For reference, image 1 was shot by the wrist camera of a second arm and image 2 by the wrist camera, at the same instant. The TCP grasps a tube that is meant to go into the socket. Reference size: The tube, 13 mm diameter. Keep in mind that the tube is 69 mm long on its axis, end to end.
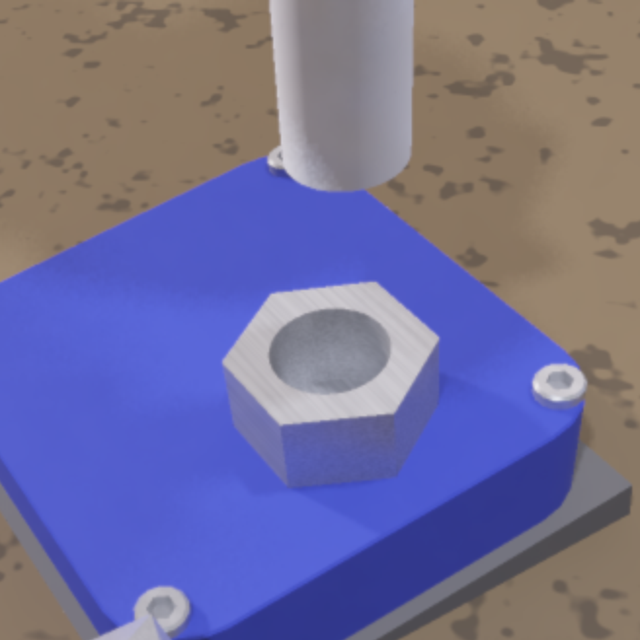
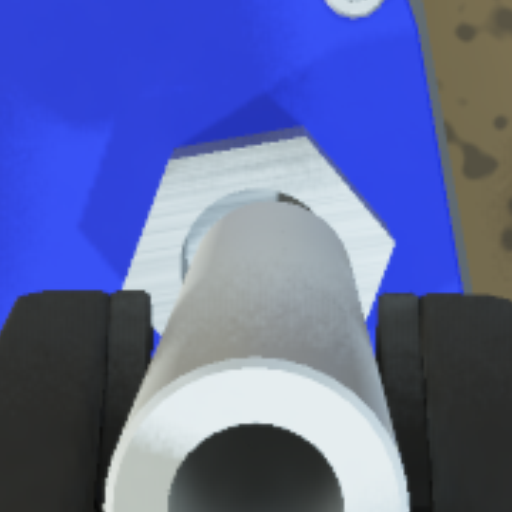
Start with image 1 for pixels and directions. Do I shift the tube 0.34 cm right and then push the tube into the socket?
Not yet. That move goes the wrong way. Shift the tube 0.34 cm left. Then push it straight in.
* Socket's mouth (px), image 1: [329, 350]
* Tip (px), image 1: [346, 153]
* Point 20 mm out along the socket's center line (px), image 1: [317, 215]
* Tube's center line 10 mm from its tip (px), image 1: [343, 62]
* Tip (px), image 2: [271, 282]
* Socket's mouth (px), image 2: [258, 266]
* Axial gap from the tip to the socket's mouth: 2.72 cm
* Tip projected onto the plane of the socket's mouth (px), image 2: [270, 232]
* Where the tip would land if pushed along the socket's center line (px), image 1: [358, 347]
